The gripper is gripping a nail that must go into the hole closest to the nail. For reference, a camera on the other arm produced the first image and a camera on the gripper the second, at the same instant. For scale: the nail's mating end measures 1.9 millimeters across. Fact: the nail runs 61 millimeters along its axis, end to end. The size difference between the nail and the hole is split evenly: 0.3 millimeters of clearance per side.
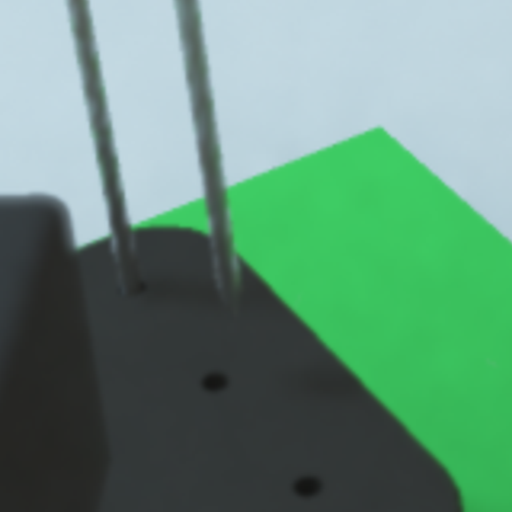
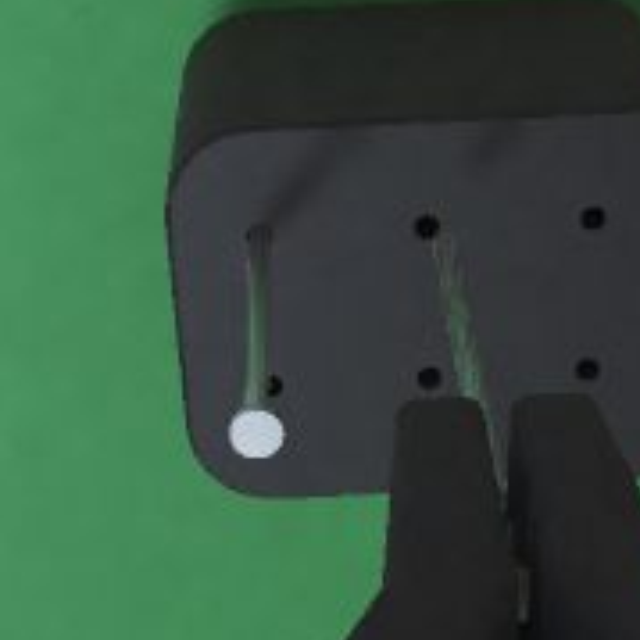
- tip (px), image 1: [233, 316]
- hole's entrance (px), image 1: [215, 382]
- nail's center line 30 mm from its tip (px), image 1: [188, 13]
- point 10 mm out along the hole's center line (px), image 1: [200, 293]
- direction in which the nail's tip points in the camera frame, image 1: [0.01, 0.74, 0.68]
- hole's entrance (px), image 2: [426, 227]
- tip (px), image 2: [440, 231]
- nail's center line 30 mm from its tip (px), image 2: [470, 377]
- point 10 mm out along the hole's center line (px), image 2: [434, 269]
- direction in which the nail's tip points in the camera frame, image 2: [-0.04, -0.55, 0.83]
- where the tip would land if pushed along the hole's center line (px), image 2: [434, 204]
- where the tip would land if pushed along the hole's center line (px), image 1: [242, 376]
